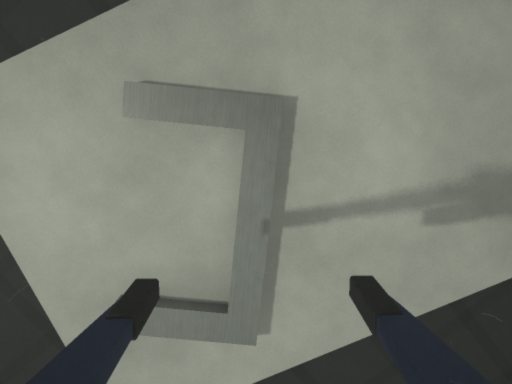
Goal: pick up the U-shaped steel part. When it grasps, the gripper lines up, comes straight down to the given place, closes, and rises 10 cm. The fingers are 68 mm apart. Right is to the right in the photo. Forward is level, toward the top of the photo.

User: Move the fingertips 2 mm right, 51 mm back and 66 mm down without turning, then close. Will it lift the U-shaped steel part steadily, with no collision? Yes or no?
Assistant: No

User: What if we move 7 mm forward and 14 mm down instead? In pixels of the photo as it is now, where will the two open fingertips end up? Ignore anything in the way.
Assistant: (167, 257) and (339, 255)
